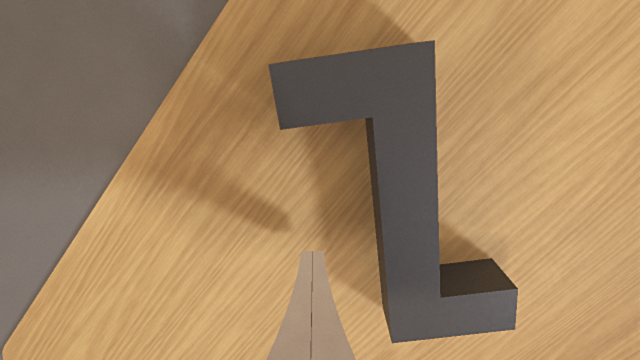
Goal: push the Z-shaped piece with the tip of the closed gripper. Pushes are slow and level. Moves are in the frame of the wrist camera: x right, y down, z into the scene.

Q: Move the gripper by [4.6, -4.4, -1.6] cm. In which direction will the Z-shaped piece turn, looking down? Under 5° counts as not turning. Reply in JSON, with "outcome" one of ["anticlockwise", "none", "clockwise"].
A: {"outcome": "clockwise"}
